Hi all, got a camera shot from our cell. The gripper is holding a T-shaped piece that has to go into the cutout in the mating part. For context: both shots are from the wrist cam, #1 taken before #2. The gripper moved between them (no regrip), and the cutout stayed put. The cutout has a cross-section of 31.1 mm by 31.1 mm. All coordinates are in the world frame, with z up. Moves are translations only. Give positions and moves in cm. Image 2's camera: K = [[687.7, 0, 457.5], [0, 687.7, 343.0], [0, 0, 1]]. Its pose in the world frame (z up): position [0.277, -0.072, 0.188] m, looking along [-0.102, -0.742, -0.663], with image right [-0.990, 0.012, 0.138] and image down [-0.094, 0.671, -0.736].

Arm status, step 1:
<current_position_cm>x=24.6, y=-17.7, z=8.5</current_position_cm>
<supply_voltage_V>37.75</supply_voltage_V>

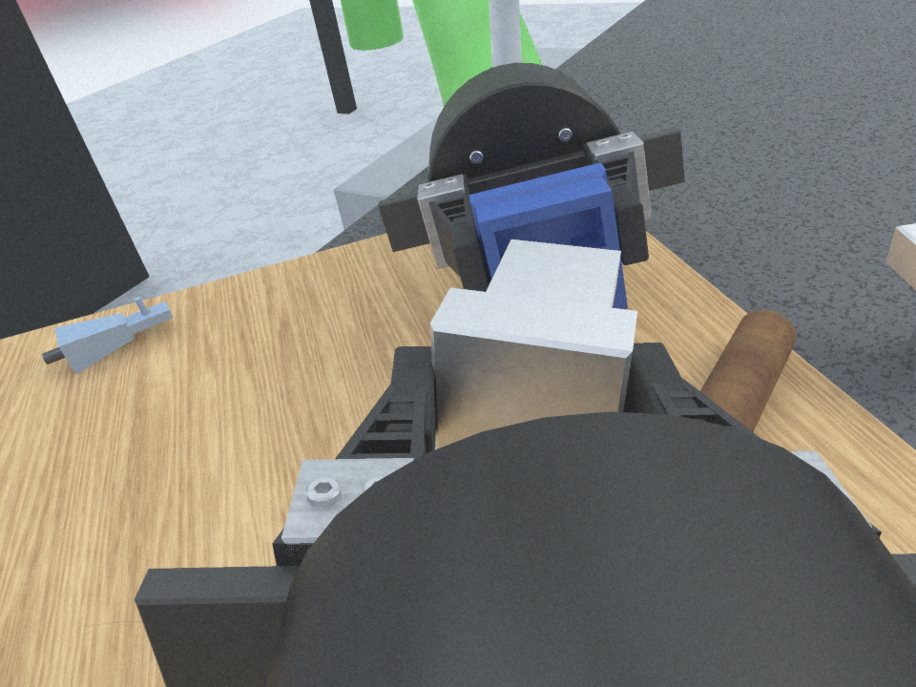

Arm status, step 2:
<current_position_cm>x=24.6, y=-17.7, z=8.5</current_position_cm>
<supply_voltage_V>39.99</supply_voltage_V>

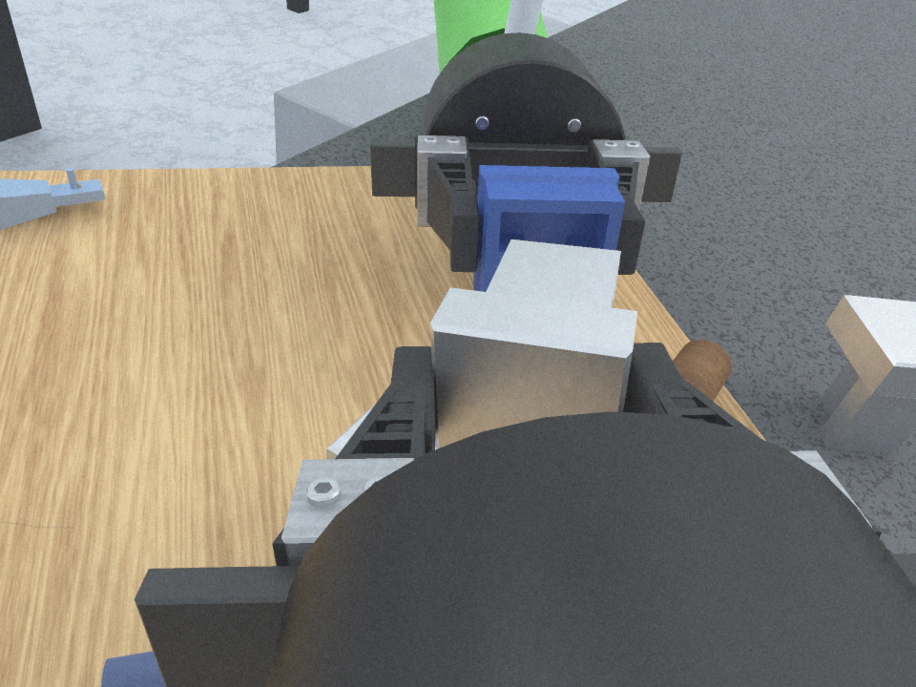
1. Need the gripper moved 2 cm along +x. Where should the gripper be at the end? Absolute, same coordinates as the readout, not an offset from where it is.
x=26.6, y=-17.7, z=8.5
